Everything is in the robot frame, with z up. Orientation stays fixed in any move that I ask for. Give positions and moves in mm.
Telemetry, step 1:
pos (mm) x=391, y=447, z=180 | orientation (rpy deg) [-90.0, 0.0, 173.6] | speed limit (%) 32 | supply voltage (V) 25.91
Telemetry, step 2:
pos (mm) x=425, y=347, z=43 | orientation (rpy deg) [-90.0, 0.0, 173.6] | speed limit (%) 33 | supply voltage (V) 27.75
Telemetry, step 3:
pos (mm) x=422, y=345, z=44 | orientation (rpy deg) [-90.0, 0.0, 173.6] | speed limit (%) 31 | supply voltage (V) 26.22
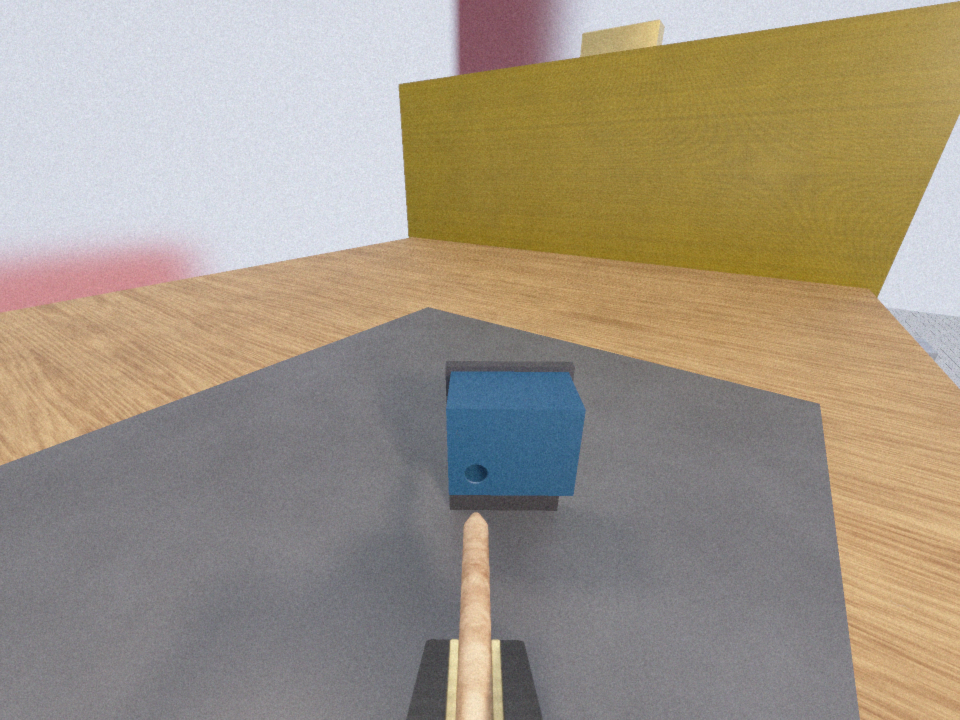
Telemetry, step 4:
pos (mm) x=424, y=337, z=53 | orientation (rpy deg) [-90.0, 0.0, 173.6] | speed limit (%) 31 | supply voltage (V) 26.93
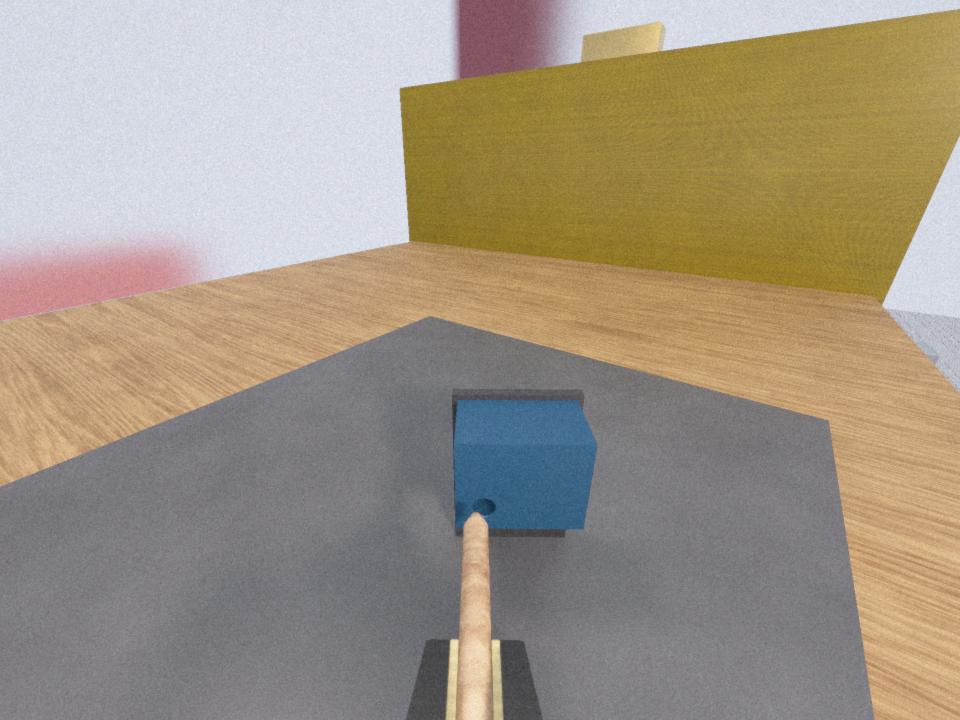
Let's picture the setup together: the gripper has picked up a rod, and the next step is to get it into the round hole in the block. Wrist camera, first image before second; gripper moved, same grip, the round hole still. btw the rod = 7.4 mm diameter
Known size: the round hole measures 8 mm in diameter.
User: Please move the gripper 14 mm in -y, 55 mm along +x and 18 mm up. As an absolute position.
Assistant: x=479, y=323, z=71
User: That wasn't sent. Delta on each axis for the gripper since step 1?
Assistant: x=33, y=-110, z=-127
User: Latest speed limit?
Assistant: 31%
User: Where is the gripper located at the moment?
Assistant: x=424, y=337, z=53
